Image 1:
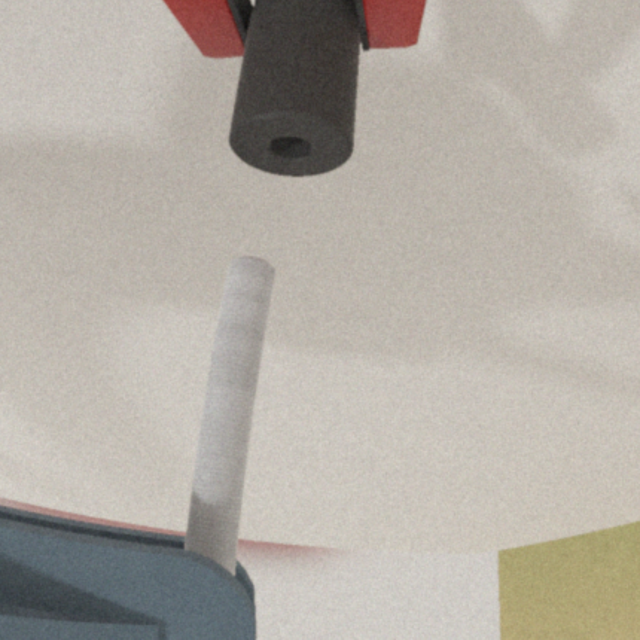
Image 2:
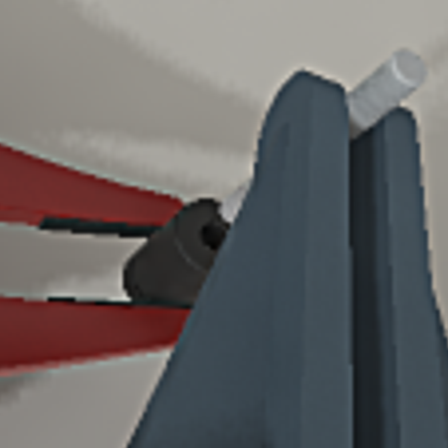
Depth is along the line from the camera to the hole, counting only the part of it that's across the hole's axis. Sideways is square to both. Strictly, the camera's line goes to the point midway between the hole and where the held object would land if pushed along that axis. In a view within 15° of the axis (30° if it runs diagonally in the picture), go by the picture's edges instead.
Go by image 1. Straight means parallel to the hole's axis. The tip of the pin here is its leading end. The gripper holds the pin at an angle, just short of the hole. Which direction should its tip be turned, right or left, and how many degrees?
Left, 6 degrees
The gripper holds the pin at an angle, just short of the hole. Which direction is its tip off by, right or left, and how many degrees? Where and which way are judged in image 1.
Right, 6 degrees
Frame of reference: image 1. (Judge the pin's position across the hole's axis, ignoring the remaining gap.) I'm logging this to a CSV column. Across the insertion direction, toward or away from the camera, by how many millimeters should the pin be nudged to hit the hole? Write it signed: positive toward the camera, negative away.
-3.2
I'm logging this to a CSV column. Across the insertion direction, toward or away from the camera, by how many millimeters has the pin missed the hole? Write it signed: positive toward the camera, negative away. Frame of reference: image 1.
3.2
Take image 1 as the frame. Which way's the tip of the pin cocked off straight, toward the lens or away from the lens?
Away
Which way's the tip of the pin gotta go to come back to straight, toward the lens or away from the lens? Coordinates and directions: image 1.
Toward
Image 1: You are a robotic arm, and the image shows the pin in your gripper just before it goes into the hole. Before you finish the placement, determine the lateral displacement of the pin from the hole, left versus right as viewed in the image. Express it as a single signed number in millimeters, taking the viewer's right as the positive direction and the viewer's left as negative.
-2.8 mm
